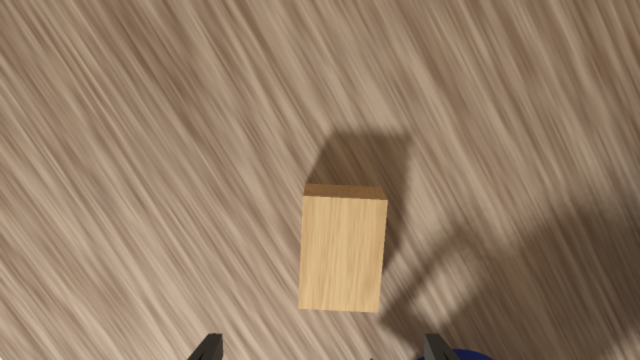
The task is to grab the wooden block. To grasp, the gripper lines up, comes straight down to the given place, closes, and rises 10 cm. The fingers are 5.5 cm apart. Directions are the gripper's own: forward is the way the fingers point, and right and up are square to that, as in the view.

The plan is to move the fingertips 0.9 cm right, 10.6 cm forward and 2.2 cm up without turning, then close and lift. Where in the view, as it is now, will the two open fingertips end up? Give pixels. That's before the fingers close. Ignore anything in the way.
[283, 182] and [398, 181]

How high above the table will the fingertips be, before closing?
0.6 cm

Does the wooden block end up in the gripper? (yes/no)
no

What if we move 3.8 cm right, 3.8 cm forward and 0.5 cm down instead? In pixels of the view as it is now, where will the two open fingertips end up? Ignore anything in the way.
[353, 297] and [509, 297]

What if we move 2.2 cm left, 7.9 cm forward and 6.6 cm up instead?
[201, 89] and [337, 89]
